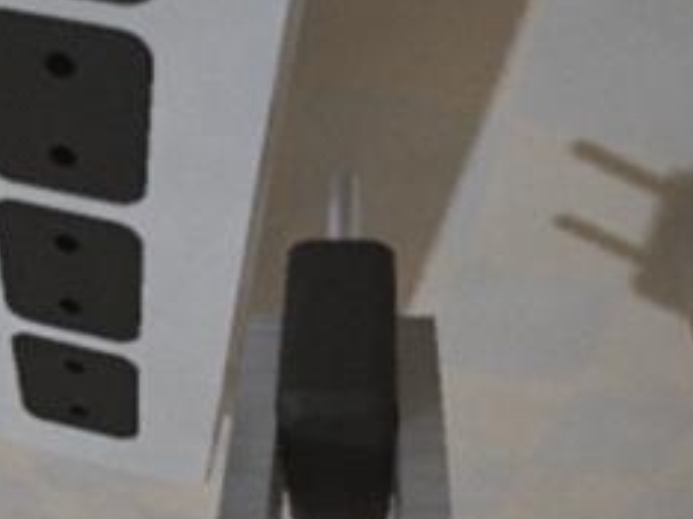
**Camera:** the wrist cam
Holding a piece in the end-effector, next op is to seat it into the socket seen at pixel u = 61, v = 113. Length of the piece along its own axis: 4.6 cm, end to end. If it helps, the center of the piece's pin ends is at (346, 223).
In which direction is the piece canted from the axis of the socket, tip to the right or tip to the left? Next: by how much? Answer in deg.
left, 6°
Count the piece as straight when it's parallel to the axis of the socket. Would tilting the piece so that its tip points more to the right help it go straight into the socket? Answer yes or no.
yes
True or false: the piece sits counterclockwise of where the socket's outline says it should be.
True.
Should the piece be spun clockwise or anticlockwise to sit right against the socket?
clockwise
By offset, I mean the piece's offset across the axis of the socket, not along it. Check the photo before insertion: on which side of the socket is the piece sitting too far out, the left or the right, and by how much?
The right, 48.6 mm
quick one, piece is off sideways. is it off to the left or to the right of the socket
to the right
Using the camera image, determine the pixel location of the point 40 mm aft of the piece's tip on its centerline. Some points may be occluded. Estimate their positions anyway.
(338, 445)
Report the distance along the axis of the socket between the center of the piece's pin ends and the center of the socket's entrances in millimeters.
3.8 mm
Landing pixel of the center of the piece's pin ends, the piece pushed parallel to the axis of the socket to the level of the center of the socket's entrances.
(349, 207)
